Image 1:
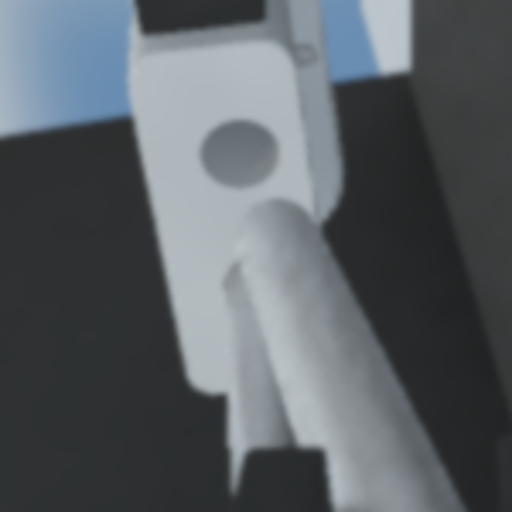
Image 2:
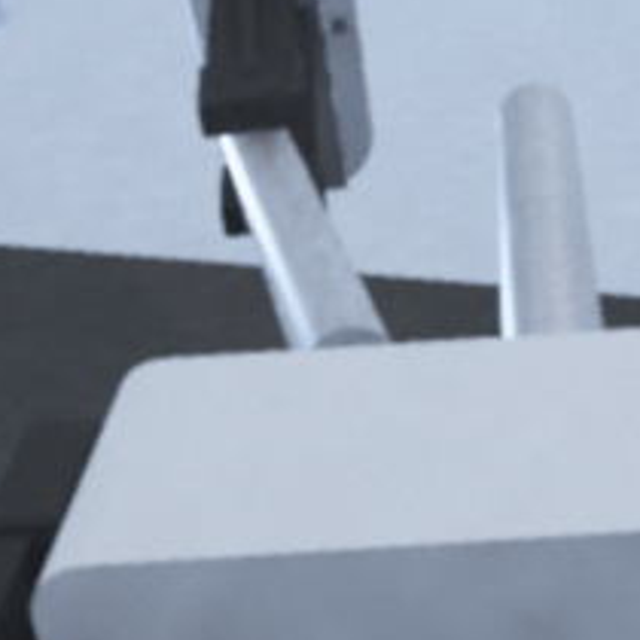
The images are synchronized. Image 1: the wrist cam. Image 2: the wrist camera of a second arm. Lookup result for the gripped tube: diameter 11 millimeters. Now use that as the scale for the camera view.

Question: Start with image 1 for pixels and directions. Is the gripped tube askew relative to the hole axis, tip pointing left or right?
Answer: left
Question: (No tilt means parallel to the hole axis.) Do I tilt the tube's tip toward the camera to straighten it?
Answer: Yes.
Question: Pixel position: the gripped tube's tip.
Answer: (275, 238)
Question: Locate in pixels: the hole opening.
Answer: (240, 154)
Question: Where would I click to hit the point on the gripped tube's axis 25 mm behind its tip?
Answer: (300, 297)
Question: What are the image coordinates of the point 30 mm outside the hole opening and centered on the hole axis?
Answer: (246, 270)
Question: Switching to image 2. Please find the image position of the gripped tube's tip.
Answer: (350, 372)
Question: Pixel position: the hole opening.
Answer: (320, 468)
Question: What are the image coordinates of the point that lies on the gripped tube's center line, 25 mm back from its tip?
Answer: (316, 290)
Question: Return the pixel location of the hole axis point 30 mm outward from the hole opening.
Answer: (349, 309)
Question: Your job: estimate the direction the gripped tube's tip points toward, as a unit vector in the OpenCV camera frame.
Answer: [0.28, 0.33, -0.90]
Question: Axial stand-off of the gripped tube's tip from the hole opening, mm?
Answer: 23 mm
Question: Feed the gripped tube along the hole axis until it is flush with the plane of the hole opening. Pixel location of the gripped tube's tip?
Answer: (329, 502)
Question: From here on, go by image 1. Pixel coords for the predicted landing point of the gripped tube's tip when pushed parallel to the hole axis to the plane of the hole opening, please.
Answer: (268, 152)
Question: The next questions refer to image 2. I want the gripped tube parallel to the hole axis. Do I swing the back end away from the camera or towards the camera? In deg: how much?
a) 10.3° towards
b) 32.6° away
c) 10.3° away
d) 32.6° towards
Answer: a
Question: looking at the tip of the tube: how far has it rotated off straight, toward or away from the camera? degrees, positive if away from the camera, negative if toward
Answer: -10.3°
